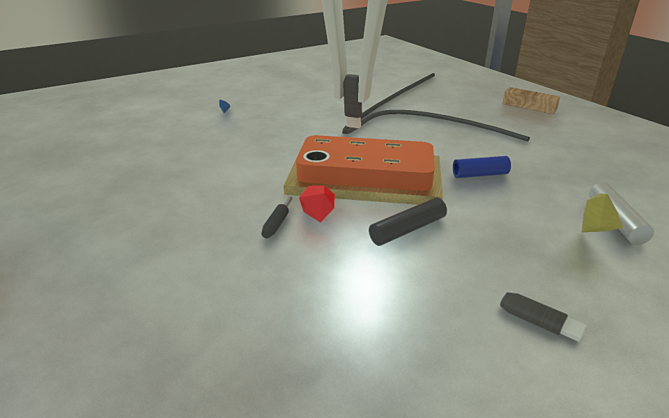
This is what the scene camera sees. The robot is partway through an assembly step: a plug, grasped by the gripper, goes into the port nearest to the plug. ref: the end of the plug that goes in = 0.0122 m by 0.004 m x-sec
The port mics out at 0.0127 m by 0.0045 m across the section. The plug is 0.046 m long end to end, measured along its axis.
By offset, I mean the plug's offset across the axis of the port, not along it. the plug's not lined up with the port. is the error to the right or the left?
to the left

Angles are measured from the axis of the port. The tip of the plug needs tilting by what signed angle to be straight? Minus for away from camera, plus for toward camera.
+5°

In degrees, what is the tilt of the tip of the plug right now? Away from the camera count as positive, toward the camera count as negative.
+5°

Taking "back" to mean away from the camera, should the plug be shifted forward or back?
back

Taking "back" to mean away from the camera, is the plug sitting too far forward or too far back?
too far forward

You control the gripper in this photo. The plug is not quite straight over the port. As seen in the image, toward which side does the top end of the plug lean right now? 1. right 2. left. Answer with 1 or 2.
2
